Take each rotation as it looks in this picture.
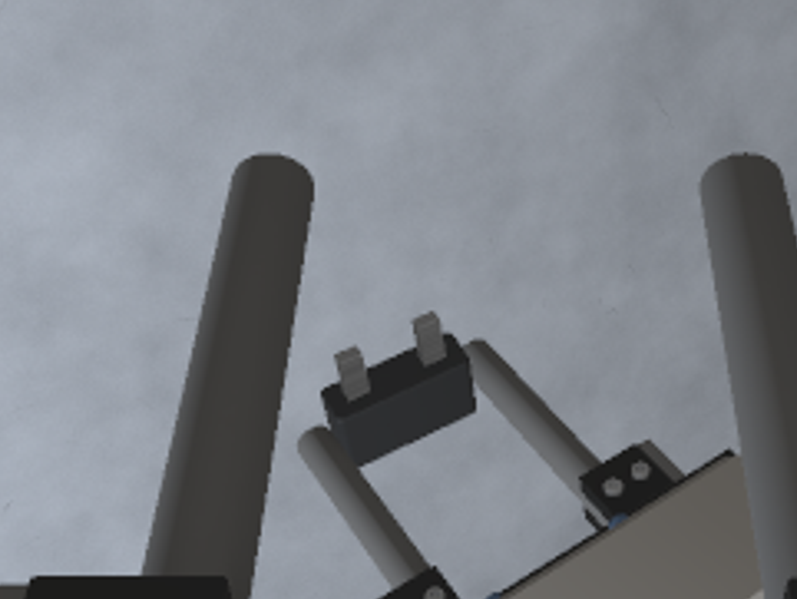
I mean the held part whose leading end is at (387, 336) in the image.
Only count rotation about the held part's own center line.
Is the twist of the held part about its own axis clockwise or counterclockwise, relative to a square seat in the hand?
Clockwise

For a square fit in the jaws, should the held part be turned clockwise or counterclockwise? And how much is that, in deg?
Counterclockwise, 5 degrees
